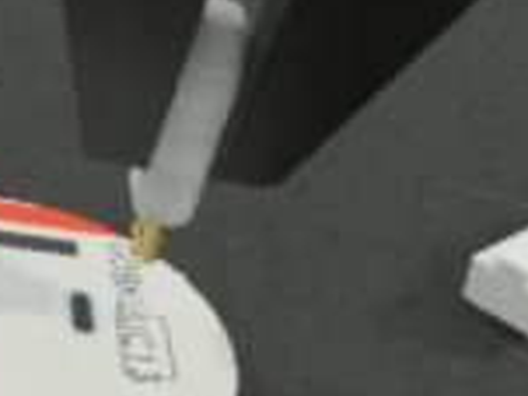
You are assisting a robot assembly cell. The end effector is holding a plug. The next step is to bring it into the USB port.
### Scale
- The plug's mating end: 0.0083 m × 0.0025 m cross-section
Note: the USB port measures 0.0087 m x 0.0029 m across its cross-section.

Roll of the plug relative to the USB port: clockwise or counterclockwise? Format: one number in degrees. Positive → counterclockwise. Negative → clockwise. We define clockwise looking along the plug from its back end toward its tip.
-1.7
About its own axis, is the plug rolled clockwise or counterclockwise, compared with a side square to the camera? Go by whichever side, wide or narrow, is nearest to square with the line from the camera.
counterclockwise
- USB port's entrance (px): [81, 312]
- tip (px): [143, 247]
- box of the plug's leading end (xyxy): [131, 228, 155, 266]
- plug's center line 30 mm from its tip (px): [219, 21]
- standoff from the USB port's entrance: 11 mm
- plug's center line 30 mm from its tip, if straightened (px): [217, 21]
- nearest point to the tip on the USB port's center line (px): [103, 243]
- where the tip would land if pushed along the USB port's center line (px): [120, 315]
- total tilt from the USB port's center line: 0.5°
